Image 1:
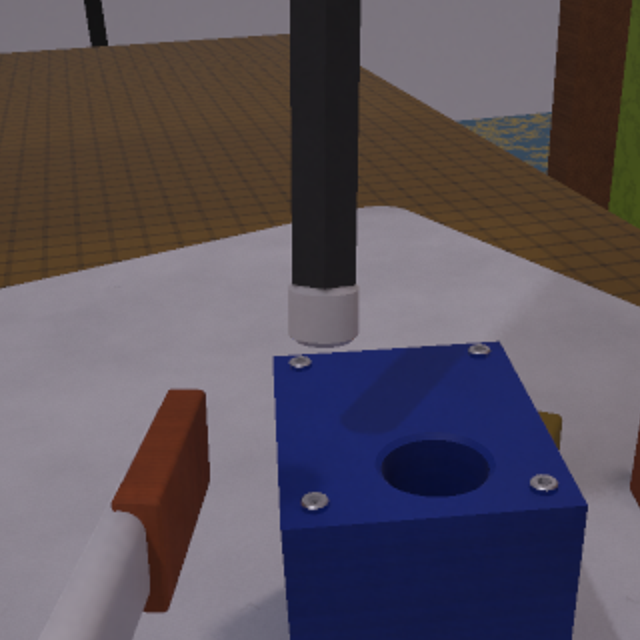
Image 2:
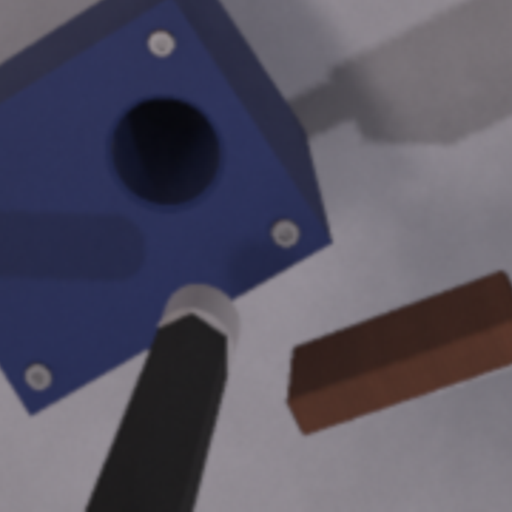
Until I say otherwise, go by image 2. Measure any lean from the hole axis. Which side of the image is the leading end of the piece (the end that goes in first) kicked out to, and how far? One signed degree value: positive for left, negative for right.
-8°
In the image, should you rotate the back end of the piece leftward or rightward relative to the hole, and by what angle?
Rightward, 8°
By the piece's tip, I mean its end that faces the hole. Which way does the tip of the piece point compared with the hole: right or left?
Right
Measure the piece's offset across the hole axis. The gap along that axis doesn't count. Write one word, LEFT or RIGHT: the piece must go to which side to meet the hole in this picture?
LEFT
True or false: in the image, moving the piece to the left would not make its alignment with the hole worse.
True
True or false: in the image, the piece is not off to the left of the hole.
True
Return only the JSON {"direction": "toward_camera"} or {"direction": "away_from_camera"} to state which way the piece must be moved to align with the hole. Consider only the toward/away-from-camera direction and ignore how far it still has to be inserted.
{"direction": "toward_camera"}
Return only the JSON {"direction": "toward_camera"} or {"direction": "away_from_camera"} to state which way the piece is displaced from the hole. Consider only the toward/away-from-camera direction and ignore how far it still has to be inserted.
{"direction": "away_from_camera"}
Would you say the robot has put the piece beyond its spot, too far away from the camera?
Yes
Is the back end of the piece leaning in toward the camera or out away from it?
away
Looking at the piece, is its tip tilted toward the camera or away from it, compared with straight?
toward
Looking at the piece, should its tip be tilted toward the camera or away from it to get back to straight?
away
